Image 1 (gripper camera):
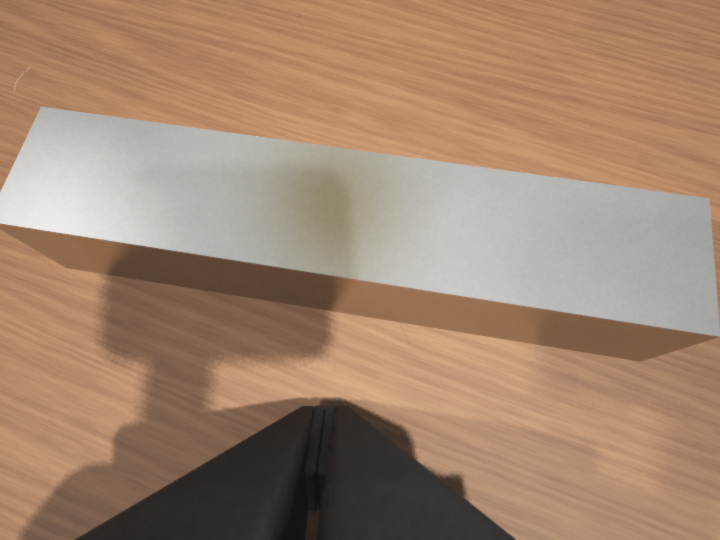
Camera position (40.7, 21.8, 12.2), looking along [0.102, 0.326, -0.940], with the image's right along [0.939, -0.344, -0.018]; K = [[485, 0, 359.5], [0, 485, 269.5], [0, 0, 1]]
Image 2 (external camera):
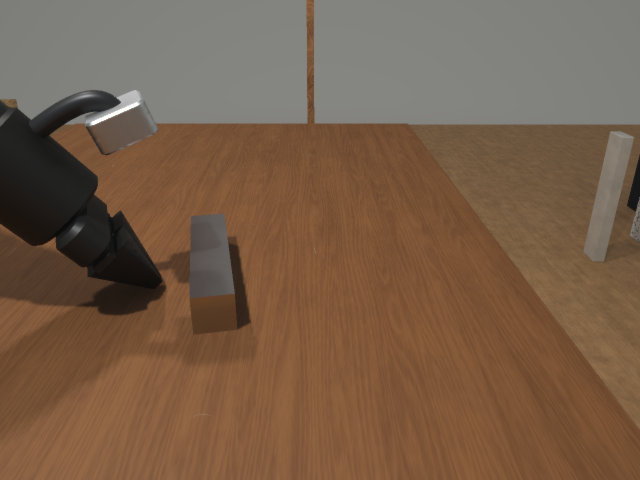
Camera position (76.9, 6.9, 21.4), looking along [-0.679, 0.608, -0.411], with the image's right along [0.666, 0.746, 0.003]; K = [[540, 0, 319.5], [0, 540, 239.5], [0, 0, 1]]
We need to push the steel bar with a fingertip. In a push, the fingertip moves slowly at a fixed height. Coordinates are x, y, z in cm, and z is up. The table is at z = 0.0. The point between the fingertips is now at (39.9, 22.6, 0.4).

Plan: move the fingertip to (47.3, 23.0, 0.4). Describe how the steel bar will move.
It slides, and turns counterclockwise by about 10° (seen from above).

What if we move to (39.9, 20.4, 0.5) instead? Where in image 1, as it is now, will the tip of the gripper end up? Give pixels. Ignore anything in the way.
(358, 522)

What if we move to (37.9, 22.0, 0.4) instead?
(248, 483)
